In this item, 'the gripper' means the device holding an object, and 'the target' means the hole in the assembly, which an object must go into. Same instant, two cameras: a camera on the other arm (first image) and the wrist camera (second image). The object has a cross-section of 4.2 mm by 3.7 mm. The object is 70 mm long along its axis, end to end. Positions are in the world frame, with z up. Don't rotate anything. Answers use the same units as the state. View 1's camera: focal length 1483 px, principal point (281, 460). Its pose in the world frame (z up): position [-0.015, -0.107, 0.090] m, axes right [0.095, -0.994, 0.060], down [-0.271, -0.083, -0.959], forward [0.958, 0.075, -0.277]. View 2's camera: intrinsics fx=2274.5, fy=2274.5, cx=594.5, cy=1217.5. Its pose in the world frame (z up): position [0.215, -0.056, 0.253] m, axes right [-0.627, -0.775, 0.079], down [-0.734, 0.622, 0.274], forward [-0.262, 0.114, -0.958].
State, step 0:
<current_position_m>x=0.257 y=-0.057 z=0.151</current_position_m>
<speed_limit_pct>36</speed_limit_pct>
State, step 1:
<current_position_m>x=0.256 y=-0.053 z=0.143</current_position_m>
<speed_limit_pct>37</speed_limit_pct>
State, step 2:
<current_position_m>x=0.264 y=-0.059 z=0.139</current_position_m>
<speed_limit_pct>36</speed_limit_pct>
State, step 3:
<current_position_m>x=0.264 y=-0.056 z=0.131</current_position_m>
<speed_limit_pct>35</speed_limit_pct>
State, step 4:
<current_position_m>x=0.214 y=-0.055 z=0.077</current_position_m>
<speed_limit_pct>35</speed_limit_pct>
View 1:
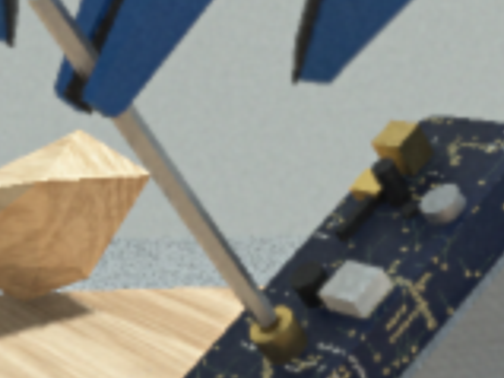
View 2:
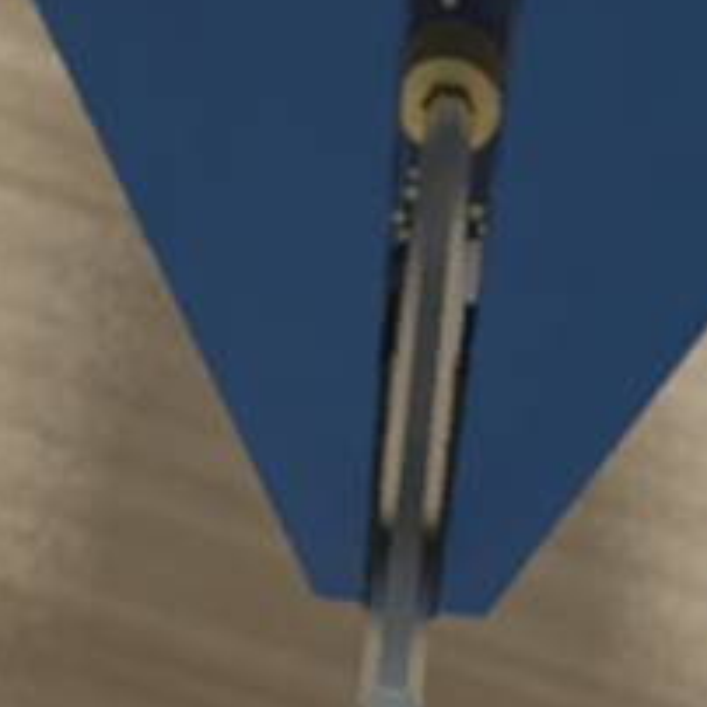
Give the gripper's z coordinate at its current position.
0.077

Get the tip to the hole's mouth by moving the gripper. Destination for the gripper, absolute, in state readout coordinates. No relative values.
x=0.215 y=-0.055 z=0.076

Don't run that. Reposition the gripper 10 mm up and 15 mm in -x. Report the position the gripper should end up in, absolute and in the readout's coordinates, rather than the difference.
x=0.199 y=-0.055 z=0.087
